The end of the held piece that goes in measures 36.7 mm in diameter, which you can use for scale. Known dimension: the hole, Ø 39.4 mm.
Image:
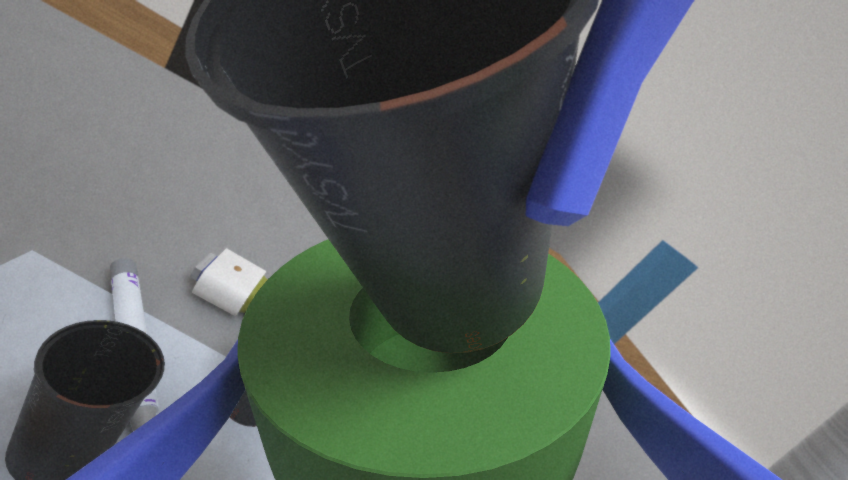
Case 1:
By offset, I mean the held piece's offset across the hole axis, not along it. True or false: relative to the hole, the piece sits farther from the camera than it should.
False
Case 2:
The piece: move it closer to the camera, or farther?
Farther
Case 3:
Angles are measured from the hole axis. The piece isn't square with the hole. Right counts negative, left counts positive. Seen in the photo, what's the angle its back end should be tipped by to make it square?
-9°
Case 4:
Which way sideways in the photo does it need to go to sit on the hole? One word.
left
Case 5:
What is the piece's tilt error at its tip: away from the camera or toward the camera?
The tip is off by 25° away from the camera.
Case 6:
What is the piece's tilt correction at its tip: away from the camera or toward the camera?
The tip needs 25° toward the camera.
